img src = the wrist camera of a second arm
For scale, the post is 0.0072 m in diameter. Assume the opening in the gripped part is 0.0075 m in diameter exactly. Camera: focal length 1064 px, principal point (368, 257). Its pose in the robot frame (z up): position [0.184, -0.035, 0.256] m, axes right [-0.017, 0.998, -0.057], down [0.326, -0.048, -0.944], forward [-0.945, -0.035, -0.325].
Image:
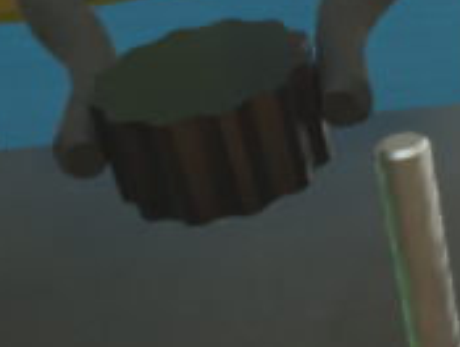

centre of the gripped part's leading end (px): (227, 163)
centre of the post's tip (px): (400, 142)
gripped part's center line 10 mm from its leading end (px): (206, 93)
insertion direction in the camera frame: [0.18, 0.87, 0.47]
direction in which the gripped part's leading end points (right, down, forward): [0.18, 0.80, 0.58]
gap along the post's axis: 2 mm
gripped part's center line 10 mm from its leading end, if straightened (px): (208, 89)
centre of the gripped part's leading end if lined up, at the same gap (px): (398, 128)
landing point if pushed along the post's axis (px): (230, 177)
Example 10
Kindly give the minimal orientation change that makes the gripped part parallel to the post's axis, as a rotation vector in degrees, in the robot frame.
[0, -7, -1]
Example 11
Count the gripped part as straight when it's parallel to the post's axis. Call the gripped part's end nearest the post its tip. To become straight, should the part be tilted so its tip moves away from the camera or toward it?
It should be tilted so its tip moves toward the camera.
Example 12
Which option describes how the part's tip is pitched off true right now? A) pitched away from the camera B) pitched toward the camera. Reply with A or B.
A
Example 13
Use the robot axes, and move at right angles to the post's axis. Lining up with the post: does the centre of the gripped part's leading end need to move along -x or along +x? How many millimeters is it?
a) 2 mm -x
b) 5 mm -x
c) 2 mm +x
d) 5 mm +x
a
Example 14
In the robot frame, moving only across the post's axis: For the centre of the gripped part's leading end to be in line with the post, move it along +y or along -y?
+y
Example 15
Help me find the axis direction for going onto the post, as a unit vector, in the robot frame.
[-0.16, 0.12, -0.98]
